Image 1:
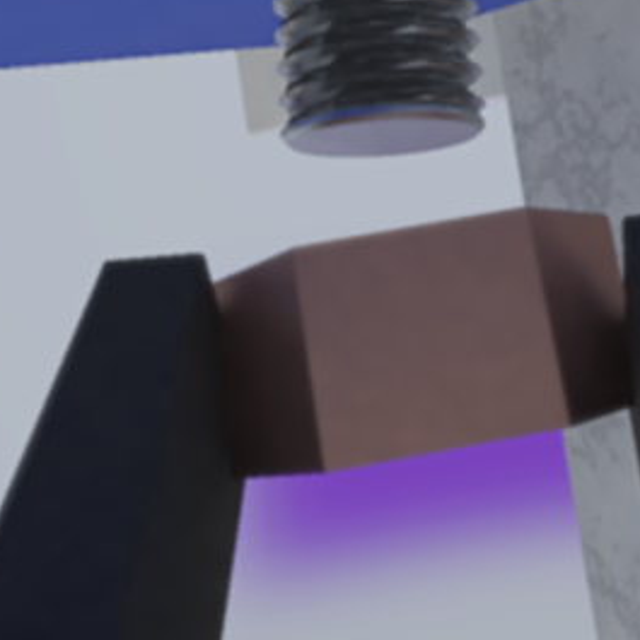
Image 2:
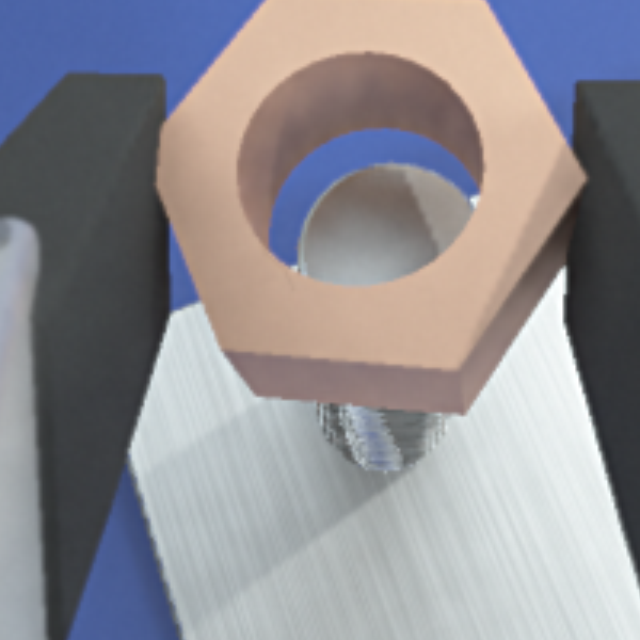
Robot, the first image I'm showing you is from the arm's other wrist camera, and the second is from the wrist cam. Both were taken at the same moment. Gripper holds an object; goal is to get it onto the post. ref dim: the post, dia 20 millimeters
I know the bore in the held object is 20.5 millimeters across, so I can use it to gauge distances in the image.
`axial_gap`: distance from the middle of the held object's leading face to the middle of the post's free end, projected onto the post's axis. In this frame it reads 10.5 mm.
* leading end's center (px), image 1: (409, 248)
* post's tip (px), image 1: (384, 139)
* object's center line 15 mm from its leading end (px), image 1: (438, 417)
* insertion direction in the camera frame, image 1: [-0.08, -0.96, 0.25]
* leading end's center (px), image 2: (377, 230)
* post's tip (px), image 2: (393, 250)
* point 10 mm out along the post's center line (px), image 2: (396, 217)
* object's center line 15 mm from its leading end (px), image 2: (361, 172)
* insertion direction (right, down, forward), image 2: [0.01, 0.49, 0.87]
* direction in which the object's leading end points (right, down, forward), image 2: [0.11, 0.49, 0.86]
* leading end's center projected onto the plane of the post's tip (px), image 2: (376, 264)
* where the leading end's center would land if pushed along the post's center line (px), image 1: (401, 135)

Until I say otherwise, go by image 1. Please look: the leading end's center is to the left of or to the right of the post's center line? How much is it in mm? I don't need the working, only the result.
right, 1.6 mm

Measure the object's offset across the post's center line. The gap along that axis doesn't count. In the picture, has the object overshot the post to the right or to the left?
It has overshot to the right.

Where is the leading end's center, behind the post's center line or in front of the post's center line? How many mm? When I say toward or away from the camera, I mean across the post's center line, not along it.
in front, 1.7 mm

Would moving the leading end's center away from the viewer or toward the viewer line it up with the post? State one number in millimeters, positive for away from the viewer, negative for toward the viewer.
1.7

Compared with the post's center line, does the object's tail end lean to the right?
yes

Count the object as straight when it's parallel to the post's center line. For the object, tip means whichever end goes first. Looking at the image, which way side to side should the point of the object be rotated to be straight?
Right
